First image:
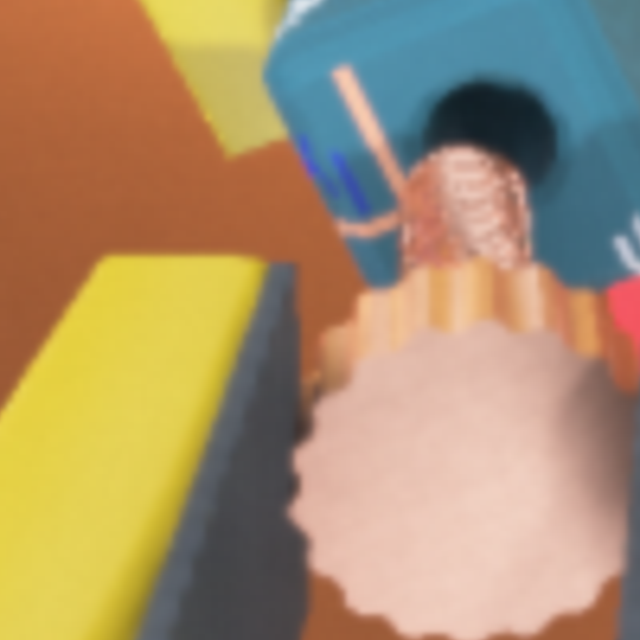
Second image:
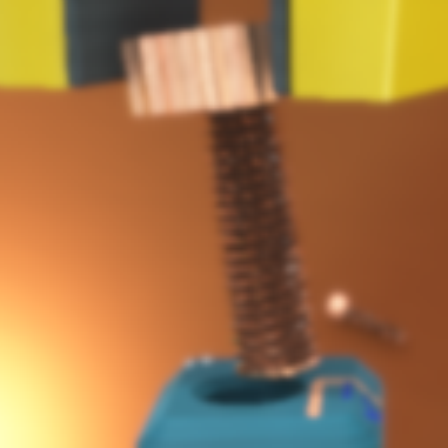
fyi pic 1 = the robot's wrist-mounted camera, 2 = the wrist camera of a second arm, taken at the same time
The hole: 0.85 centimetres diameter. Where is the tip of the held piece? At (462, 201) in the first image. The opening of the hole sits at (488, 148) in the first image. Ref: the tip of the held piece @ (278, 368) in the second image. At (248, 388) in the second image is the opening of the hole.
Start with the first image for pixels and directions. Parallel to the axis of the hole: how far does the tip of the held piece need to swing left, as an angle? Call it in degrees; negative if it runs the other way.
-8
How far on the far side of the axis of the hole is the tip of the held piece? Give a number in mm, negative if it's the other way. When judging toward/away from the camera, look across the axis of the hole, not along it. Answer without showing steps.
+3.3
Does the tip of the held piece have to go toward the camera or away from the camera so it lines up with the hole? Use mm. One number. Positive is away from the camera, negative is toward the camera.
-3.3
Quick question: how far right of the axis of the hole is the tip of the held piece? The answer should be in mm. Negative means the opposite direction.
-0.9
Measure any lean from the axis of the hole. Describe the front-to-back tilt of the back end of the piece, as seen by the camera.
Leaning toward the camera
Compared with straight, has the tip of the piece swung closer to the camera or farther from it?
farther
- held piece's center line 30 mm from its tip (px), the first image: (477, 468)
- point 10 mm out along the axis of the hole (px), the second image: (245, 281)
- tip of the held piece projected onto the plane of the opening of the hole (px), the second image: (279, 381)
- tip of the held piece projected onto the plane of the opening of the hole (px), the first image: (464, 191)
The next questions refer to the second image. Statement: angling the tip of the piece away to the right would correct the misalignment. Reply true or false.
false
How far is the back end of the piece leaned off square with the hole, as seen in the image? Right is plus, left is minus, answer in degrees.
-7°
